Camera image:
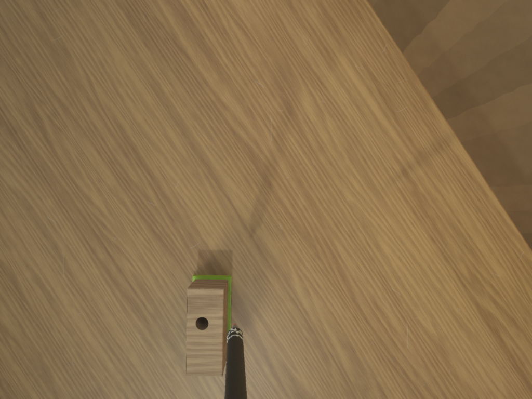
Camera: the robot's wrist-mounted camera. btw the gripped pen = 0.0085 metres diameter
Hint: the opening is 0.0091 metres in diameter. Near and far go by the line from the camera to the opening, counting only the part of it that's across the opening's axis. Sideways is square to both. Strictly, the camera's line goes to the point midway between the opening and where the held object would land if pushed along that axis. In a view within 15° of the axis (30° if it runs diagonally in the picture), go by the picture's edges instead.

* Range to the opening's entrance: 25.2 cm
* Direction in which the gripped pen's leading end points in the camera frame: [-0.09, 0.00, 1.00]
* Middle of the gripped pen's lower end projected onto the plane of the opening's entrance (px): (238, 307)
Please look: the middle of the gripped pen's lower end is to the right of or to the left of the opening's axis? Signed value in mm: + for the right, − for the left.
+20.0
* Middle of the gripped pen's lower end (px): (235, 324)
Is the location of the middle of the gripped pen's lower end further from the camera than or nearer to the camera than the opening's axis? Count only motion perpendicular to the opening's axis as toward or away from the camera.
Nearer
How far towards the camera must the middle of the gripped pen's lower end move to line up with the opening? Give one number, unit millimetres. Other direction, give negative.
-19.6
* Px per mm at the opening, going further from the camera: 1.4
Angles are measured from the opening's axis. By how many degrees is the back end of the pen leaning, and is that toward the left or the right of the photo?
5°, toward the right.
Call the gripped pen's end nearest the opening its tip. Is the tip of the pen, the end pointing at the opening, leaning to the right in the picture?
No
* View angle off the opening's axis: 22°
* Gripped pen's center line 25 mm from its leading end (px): (235, 341)
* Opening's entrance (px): (202, 323)
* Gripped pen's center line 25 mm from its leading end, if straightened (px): (230, 341)
